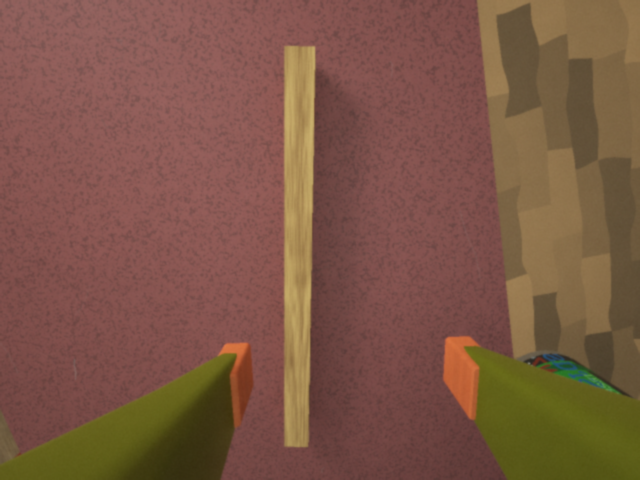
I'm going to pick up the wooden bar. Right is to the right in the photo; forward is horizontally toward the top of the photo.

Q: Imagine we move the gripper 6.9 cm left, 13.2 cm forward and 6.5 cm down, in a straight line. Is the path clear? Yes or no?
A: Yes

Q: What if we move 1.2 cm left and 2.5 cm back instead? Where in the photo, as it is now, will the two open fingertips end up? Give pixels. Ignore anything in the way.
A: (222, 424) and (407, 418)

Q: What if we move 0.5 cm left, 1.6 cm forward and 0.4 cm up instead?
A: (234, 329) and (438, 323)

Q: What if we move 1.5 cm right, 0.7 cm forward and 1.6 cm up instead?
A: (289, 374) and (518, 367)

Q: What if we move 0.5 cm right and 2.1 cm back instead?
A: (267, 415) and (452, 409)
